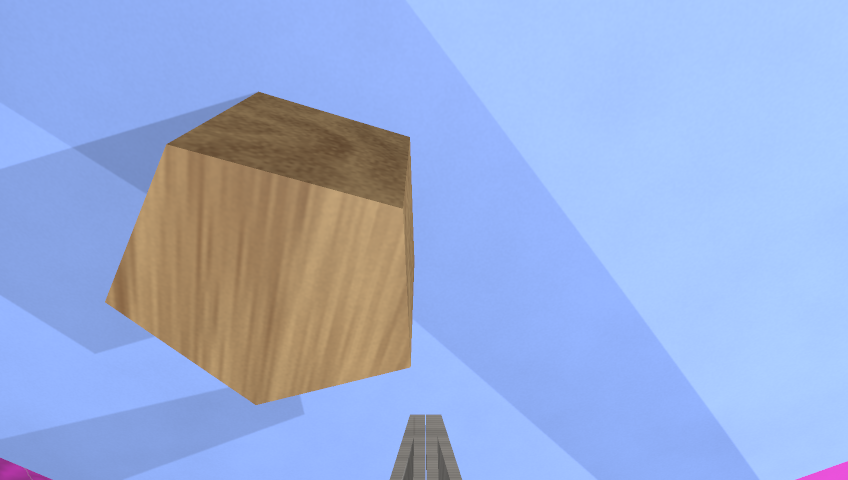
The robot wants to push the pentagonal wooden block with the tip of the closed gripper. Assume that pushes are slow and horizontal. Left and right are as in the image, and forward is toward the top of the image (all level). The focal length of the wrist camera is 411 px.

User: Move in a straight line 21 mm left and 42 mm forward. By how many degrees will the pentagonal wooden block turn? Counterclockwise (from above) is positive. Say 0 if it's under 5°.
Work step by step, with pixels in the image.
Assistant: The push goes from (425, 436) to (319, 302).
In the image, it goes mostly up.
The center of mass is at (299, 244). Projected to the push's height, it's at (287, 267).
The push's line passes through the center of mass.
Pushing up, through the center of mass, slides it with almost no turn.
Answer: 0

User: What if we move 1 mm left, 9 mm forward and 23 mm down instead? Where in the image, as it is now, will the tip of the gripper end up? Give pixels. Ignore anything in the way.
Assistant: (421, 342)

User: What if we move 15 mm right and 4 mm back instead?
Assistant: (483, 445)

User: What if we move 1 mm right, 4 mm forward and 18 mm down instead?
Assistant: (428, 368)
